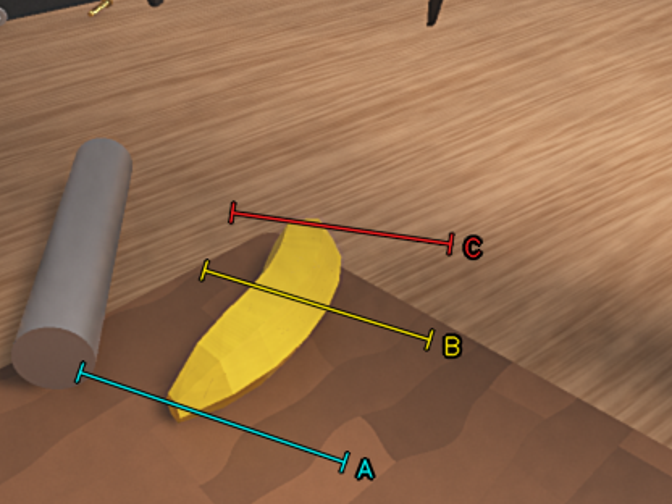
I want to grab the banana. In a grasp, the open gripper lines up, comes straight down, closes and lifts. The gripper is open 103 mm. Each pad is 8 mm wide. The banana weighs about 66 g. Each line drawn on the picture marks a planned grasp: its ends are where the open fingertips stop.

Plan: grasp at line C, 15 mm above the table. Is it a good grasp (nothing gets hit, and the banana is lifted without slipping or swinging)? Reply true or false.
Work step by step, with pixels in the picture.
Open fingertips: (232, 212) and (450, 244)
Way in: clear.
The fingers overlap it by 6 mm from their tips.
They meet a corner or a slope.
That's too steep for friction to hold.
Answer: false
